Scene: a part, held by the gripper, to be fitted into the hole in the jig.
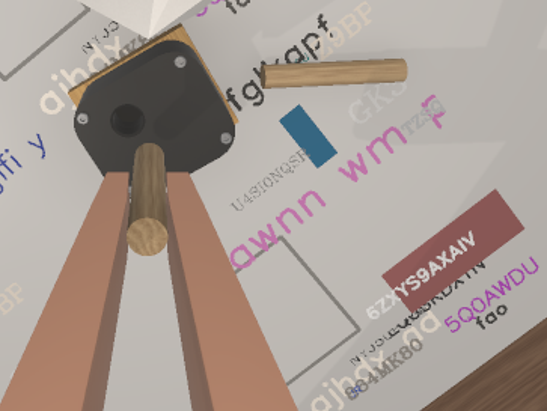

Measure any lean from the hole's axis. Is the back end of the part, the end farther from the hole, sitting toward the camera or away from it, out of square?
Toward the camera

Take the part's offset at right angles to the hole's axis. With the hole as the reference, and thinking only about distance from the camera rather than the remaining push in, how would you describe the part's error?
Further from the camera than the target

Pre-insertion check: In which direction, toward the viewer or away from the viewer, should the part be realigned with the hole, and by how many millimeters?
Toward the viewer, 7.4 mm

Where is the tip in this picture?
[149, 157]

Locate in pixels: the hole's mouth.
[127, 120]

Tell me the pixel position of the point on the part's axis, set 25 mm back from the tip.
[148, 185]

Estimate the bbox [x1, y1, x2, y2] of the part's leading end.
[134, 143, 164, 170]

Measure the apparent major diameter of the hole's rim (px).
30

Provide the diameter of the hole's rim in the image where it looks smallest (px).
28

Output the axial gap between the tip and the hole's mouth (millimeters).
15.3

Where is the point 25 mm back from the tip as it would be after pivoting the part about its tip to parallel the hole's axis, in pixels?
[149, 187]

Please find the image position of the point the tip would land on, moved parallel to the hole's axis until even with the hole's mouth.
[149, 141]
